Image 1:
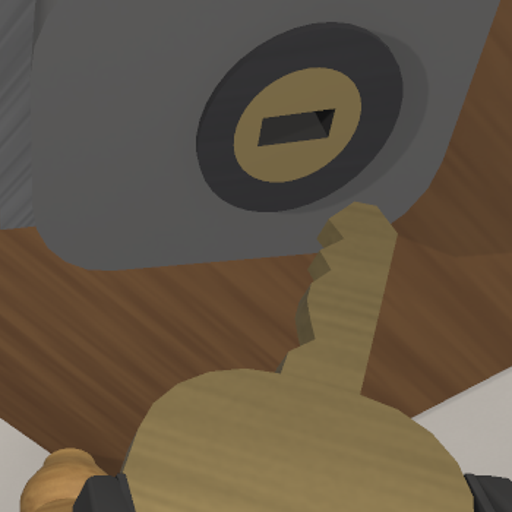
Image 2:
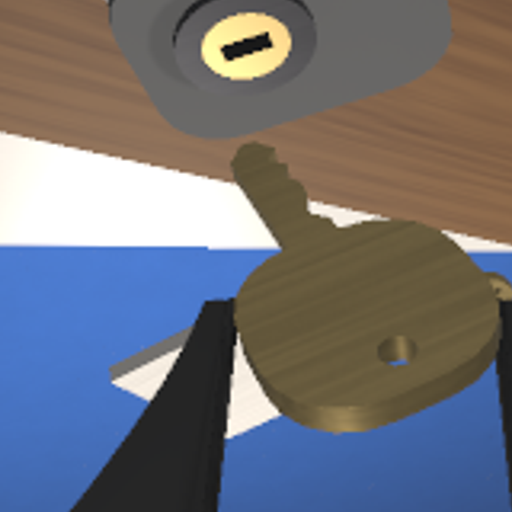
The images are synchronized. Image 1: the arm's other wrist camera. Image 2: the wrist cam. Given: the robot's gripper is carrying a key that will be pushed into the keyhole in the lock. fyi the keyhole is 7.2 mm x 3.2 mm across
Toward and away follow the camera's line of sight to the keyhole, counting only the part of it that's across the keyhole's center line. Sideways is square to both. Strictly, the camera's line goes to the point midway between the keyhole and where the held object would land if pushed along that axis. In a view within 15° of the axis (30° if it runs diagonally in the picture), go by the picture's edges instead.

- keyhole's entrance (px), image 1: (295, 127)
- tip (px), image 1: (358, 213)
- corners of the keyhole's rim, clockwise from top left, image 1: (262, 118), (335, 108), (328, 137), (257, 146)
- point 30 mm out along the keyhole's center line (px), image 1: (359, 267)
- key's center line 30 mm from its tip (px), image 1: (294, 461)
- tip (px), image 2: (248, 151)
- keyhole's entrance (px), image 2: (246, 46)
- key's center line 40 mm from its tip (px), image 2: (383, 341)
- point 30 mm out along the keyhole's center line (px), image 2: (280, 215)
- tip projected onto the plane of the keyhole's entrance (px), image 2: (228, 48)
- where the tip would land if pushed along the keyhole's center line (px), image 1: (317, 131)
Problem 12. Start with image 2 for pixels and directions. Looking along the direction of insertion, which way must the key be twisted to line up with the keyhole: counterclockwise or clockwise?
counterclockwise
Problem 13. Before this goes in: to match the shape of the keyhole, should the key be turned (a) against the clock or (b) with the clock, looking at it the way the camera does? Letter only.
a
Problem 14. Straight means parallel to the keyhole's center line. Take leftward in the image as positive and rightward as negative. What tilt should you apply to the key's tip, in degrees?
-15°
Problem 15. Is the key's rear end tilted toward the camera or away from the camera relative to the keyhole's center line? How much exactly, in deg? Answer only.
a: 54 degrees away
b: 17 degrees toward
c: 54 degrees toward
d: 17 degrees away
b
